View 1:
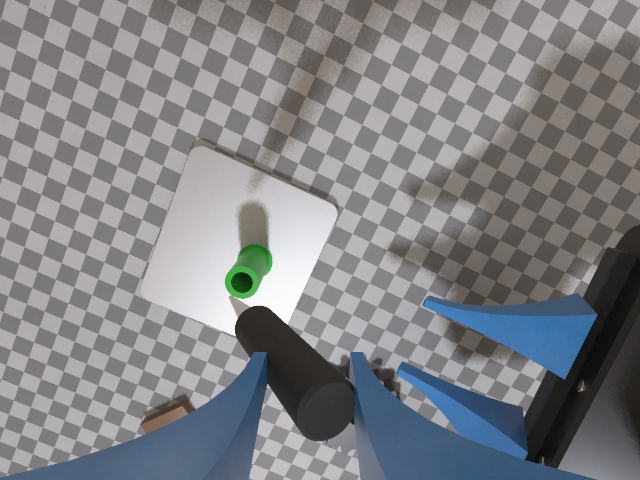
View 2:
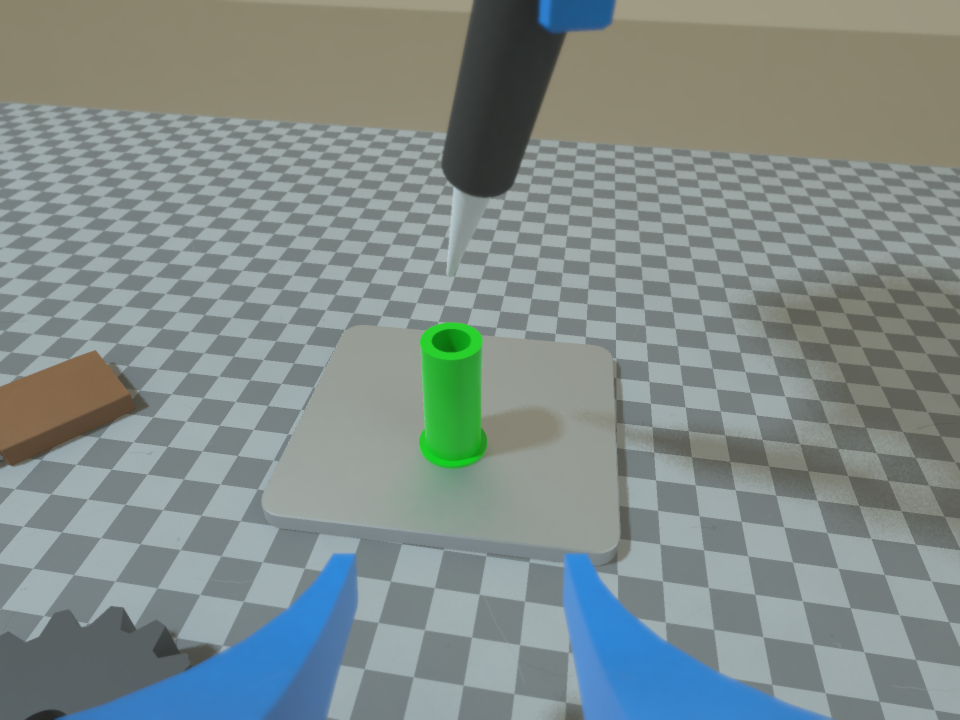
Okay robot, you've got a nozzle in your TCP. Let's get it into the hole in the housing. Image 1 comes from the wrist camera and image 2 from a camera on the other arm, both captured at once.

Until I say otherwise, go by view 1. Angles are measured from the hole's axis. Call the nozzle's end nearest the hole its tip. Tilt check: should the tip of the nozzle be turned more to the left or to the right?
right

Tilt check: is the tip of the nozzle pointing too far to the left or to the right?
left

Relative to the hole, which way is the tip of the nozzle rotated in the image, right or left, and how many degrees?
Left, 26 degrees

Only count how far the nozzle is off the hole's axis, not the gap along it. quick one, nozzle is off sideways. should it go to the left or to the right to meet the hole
to the right

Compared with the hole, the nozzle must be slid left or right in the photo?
Right

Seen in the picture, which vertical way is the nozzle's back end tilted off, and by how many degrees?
Up, 3°

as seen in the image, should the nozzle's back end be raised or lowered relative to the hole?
it should be lowered.

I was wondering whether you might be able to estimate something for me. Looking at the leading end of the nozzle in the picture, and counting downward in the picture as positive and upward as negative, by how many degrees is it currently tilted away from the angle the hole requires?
+3°
